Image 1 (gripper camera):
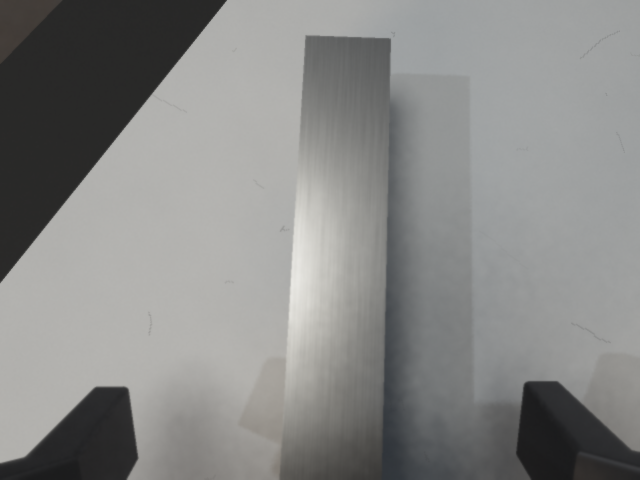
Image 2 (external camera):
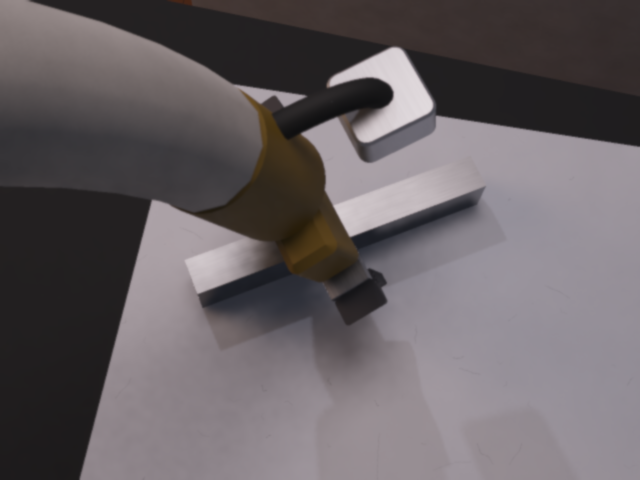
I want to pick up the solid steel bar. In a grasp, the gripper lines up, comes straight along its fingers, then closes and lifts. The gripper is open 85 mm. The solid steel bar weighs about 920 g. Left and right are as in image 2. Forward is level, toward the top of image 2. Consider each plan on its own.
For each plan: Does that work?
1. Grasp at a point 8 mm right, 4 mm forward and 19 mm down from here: Yes
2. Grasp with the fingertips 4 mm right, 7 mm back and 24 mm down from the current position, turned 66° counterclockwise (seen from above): No
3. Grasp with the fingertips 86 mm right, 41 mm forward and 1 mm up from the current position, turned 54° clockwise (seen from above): No
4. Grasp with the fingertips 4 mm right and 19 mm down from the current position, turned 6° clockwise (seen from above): Yes
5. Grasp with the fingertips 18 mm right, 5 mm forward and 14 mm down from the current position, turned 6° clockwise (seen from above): Yes
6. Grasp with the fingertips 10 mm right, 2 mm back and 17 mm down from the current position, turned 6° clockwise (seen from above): Yes
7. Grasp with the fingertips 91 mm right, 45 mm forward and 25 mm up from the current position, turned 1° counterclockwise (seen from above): No
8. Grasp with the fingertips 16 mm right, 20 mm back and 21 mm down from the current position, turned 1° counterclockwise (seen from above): Yes
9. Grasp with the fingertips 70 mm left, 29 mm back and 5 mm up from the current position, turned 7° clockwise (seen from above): No
